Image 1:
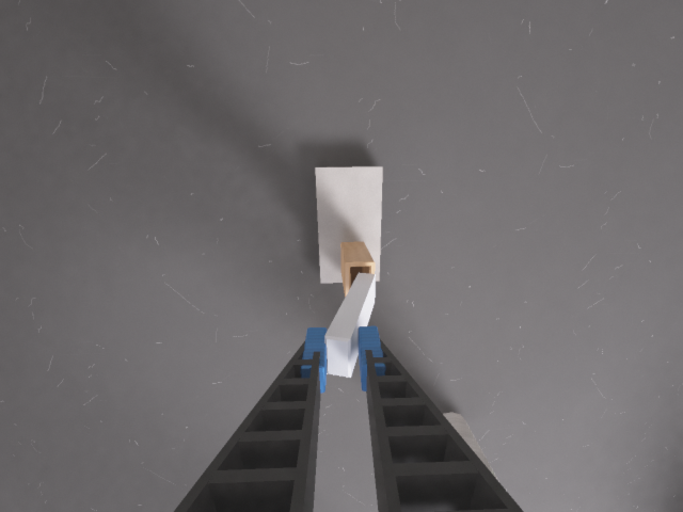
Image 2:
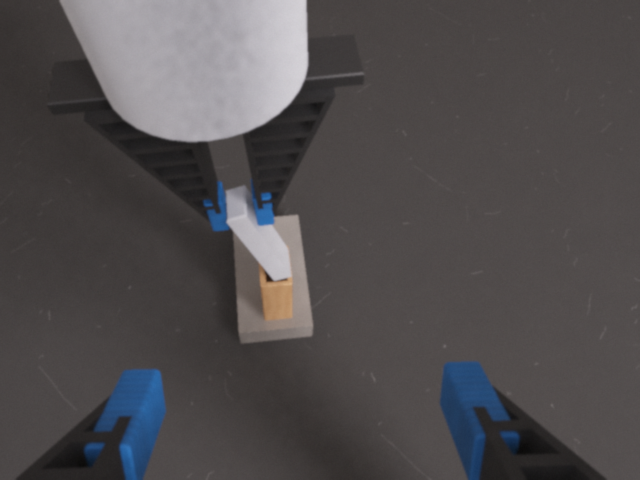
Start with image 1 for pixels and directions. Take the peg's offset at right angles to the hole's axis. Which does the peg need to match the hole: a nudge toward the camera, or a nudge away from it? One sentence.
It needs a nudge toward the camera.
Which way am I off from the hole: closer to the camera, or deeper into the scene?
Deeper into the scene.
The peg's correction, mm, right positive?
-3.5 mm
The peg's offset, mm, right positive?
3.5 mm
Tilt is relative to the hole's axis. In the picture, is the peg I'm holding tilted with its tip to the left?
No
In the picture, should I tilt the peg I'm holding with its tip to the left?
Yes
